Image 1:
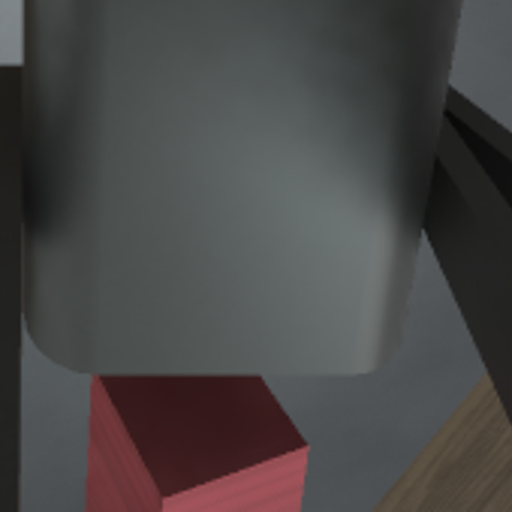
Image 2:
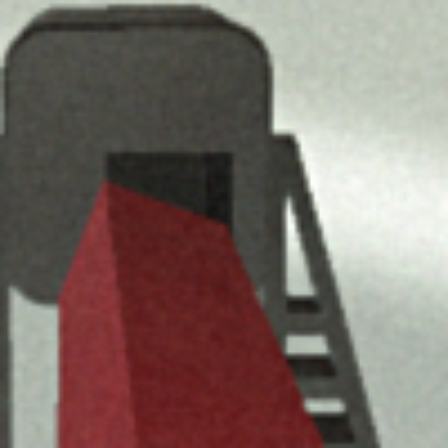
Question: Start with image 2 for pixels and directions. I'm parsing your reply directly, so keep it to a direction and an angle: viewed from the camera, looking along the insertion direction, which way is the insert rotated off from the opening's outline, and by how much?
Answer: clockwise 21.0°

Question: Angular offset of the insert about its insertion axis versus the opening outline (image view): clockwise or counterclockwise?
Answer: clockwise

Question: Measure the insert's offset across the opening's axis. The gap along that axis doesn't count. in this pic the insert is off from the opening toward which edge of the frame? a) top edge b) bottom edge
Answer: b

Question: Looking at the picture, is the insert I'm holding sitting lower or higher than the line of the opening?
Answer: lower

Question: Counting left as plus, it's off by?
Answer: 3.5 mm

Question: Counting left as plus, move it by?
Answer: -3.5 mm

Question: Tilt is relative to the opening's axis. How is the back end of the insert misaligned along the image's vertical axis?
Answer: Tilted down

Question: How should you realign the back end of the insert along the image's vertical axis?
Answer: Tilt it up

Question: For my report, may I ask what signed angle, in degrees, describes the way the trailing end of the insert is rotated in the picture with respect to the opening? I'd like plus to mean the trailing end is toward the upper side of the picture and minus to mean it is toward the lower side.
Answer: -3.2°
